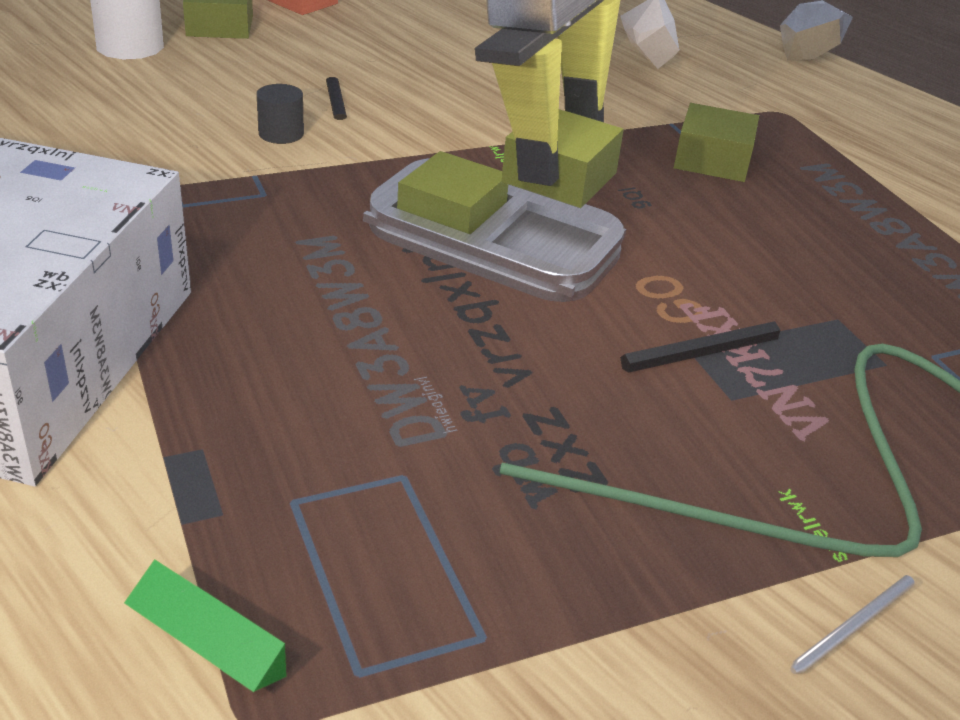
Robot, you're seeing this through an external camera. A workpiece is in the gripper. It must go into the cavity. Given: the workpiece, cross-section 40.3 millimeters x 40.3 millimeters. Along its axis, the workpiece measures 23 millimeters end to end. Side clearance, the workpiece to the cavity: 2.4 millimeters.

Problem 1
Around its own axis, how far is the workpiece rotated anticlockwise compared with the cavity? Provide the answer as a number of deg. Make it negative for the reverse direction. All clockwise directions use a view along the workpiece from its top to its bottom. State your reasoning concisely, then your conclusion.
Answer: Across its bottom, its midline runs from (521, 165) to (599, 190)
Matched to the cavity, that would run from (521, 165) to (599, 190)
So it's rolled about 0°
Answer: 0
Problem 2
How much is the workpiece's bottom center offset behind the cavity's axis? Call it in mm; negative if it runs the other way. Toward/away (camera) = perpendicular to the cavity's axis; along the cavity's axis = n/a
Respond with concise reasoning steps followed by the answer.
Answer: Bottom at (559, 177), cavity at (548, 234)
Gap along the axis ≈ 31.5 mm
Pushed straight in, it lands at (551, 235)
Its miss has a component of 0.6 px toward the viewer
Scale that way ≈ 1.08 px/mm
Offset = 0.6 / 1.08 = 0.6 mm
Answer: -0.6
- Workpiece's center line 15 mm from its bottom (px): (563, 148)
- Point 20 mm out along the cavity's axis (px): (552, 197)
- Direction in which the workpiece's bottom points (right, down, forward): [-0.07, 0.78, 0.62]
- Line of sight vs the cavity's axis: 59°
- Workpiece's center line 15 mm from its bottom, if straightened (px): (563, 148)
